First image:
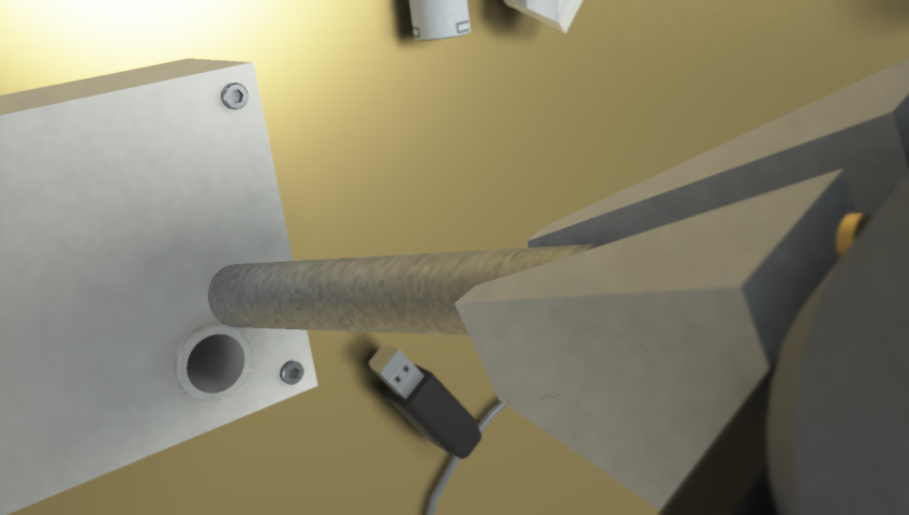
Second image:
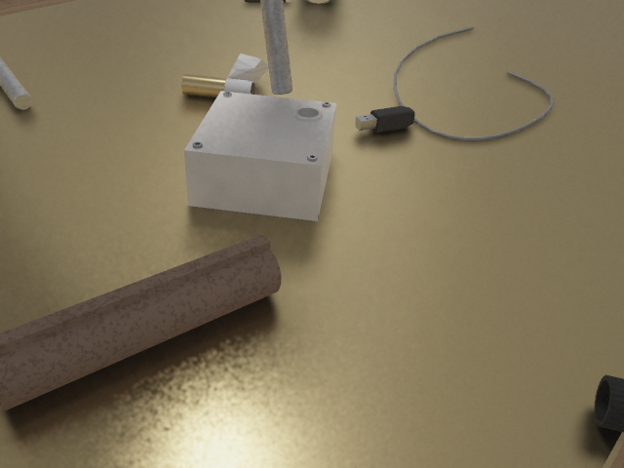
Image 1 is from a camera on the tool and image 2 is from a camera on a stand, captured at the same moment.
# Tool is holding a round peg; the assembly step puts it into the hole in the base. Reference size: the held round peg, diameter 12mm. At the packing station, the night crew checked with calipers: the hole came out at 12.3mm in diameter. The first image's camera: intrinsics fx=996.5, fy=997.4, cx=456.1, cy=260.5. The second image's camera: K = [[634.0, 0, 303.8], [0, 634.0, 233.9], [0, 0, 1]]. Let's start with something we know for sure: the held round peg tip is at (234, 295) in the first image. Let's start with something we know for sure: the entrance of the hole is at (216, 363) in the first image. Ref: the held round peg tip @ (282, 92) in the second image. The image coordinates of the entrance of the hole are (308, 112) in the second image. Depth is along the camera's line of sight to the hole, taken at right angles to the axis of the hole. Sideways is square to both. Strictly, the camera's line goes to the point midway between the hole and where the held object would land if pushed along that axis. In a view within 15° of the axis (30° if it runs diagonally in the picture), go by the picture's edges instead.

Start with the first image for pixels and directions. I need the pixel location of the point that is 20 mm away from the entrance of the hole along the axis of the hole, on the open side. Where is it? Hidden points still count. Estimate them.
(259, 392)

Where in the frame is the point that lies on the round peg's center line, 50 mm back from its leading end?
(402, 293)

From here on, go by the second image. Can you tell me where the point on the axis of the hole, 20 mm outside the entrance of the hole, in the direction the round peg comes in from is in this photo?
(310, 78)

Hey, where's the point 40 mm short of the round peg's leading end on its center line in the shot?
(273, 18)

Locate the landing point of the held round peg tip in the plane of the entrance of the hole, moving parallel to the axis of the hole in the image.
(281, 107)

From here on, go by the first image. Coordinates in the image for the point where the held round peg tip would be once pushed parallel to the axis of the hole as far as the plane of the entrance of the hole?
(215, 285)

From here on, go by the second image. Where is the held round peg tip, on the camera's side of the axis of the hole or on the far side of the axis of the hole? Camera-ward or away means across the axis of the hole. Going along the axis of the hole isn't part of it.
Far side

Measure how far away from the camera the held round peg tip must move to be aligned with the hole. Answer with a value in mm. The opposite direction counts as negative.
-5

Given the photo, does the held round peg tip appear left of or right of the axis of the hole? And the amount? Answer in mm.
Left, 15 mm

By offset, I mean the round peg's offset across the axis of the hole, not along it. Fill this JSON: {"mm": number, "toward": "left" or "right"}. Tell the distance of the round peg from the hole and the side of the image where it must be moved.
{"mm": 15, "toward": "right"}

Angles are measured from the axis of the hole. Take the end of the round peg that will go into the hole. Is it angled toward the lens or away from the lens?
Toward the lens

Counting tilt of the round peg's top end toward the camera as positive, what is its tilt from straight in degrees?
-11°

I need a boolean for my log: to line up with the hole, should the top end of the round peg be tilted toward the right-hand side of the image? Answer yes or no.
yes

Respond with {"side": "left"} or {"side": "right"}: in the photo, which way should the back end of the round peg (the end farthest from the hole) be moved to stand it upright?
{"side": "right"}

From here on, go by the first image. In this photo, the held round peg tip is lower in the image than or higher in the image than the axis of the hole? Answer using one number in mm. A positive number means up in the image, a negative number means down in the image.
+13
